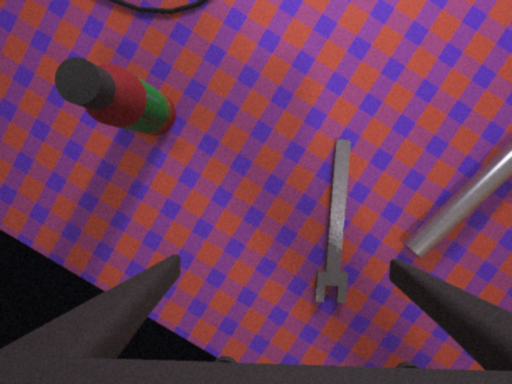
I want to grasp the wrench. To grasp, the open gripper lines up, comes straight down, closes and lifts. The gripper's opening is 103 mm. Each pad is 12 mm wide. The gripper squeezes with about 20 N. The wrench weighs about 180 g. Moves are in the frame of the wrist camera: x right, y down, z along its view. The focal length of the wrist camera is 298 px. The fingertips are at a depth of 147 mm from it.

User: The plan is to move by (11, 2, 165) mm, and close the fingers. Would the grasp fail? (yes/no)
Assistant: yes
